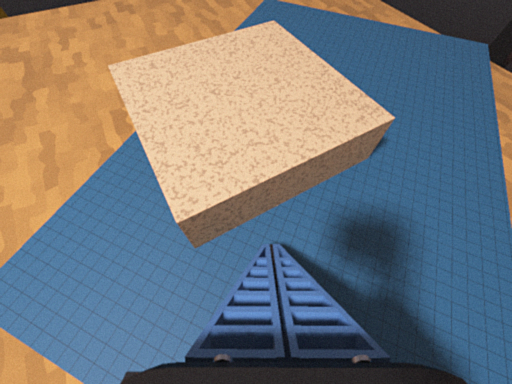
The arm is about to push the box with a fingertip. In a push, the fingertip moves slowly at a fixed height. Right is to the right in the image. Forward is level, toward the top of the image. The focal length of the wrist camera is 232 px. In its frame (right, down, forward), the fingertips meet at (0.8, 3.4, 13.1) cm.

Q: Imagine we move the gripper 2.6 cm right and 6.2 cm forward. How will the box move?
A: It slides, and turns counterclockwise by about 15° (seen from above).

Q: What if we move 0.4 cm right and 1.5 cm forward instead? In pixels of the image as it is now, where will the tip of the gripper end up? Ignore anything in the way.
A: (276, 226)

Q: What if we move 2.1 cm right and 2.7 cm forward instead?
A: (303, 210)

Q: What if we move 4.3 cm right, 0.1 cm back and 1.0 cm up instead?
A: (352, 249)

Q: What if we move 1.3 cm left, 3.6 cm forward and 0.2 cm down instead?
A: (247, 198)
